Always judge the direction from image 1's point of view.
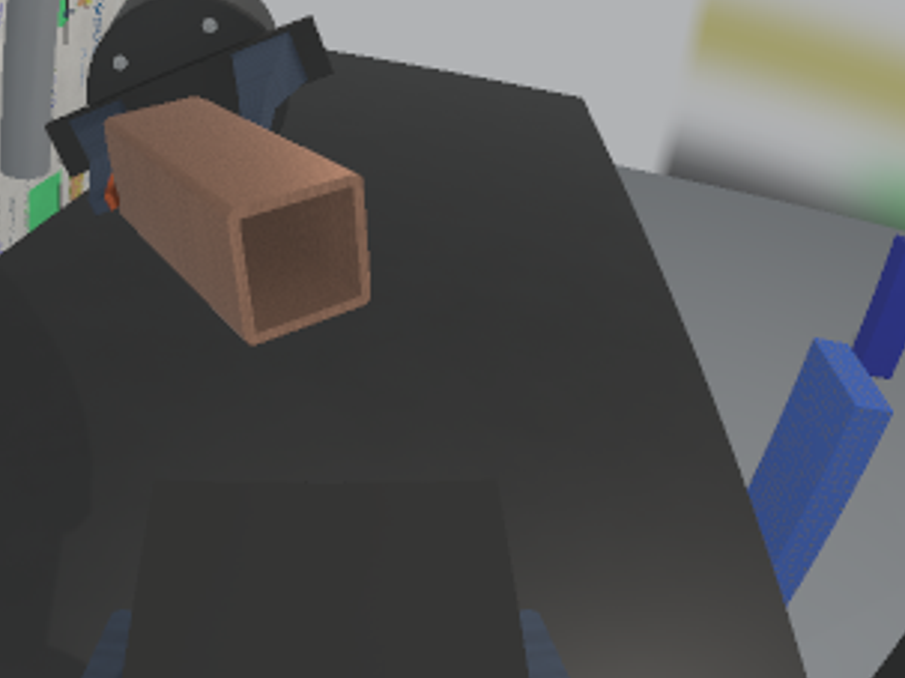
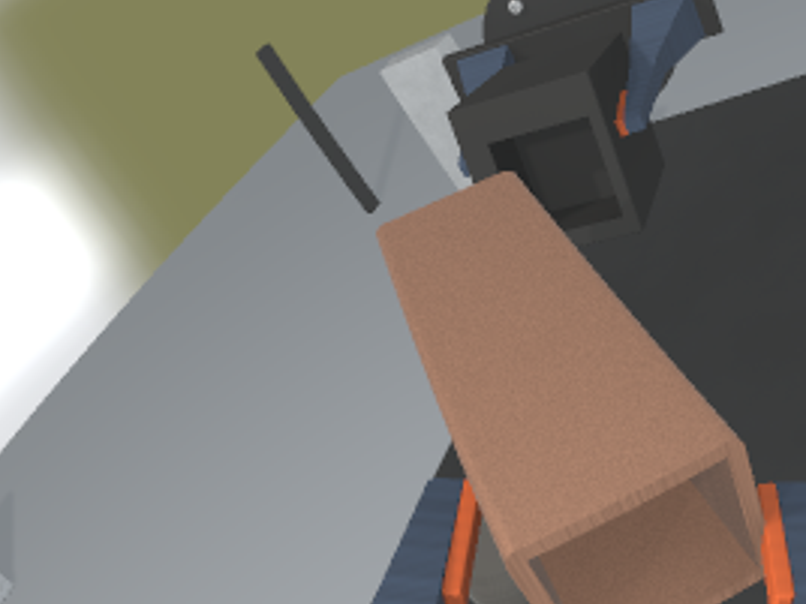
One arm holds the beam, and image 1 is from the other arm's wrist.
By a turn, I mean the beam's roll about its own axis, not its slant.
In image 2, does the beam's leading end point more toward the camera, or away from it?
Away
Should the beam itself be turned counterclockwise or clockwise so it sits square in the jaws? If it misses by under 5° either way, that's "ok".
Counterclockwise
